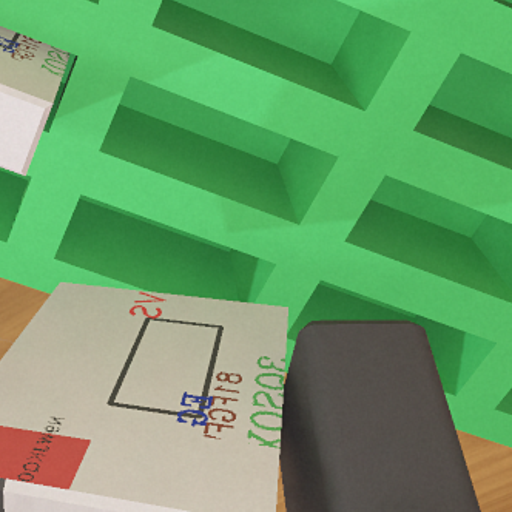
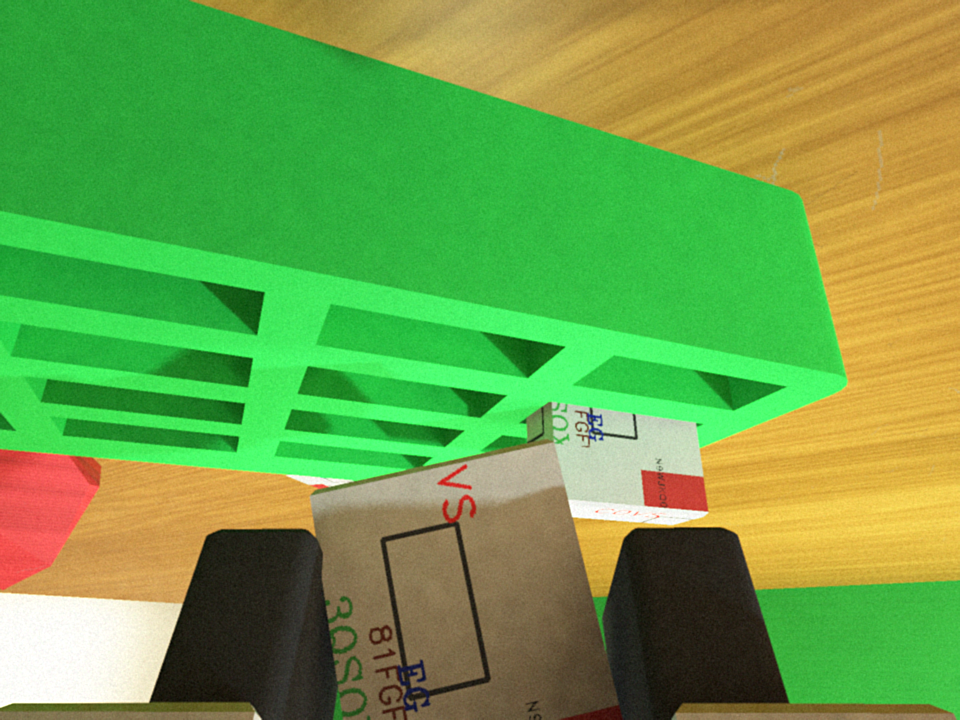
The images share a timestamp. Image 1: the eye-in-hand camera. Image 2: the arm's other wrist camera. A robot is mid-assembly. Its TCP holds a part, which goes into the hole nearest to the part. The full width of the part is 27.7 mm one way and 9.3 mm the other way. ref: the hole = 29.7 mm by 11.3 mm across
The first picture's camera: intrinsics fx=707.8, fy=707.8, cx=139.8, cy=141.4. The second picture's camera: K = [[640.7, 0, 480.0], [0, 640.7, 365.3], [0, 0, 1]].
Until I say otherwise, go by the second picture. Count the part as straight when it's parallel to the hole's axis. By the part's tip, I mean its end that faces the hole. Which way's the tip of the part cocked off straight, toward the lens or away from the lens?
Toward

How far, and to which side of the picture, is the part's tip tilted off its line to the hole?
12.9° to the left

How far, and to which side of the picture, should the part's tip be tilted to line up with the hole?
12.9° to the right

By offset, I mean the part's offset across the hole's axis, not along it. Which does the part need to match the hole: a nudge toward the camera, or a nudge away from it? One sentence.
It needs a nudge toward the camera.

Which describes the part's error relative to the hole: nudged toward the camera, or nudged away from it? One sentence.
It's nudged away from the camera.
